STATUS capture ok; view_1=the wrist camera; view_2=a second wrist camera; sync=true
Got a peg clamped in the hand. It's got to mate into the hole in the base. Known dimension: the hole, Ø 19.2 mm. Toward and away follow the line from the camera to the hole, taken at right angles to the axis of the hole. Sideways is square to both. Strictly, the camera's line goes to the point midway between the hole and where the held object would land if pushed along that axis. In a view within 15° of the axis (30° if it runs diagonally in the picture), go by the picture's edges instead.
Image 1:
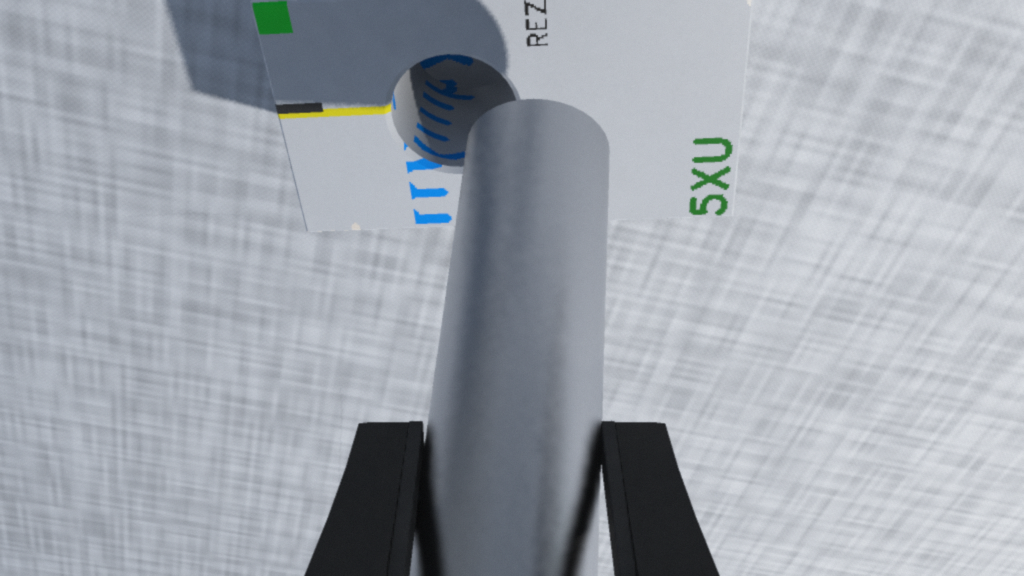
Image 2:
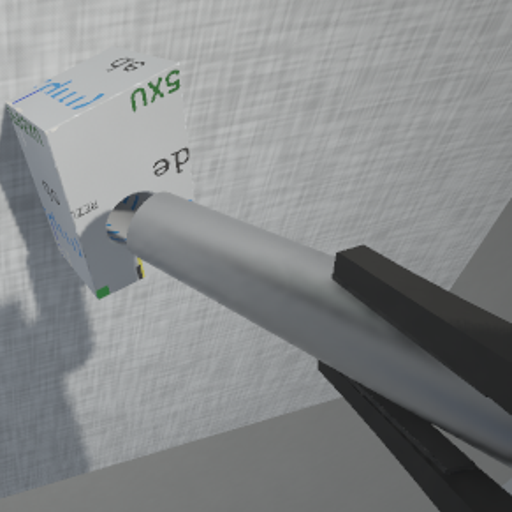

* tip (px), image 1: [538, 150]
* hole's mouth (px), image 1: [454, 115]
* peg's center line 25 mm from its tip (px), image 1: [524, 308]
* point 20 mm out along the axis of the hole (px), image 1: [443, 190]
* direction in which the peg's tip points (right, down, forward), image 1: [0.08, -0.82, 0.57]
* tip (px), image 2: [151, 224]
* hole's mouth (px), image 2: [135, 220]
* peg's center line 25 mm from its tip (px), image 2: [247, 270]
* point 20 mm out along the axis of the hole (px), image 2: [176, 254]
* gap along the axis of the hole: 18.5 mm
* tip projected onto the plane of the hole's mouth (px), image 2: [114, 195]
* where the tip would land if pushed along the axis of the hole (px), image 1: [539, 83]
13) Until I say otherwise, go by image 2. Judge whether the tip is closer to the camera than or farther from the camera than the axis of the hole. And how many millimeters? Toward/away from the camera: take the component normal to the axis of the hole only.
13.7 mm closer
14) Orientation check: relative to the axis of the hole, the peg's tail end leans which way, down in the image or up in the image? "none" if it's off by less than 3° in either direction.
up
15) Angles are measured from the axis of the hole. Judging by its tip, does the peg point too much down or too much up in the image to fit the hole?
down
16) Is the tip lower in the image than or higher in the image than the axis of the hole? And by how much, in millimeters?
2.0 mm higher
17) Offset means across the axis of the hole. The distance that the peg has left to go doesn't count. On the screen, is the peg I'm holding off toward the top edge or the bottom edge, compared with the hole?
top
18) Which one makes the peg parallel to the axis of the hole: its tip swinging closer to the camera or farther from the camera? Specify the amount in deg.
10.8° farther
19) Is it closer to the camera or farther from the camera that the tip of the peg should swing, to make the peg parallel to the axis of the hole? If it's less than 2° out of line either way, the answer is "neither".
farther
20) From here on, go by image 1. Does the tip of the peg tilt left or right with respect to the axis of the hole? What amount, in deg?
1.5° right
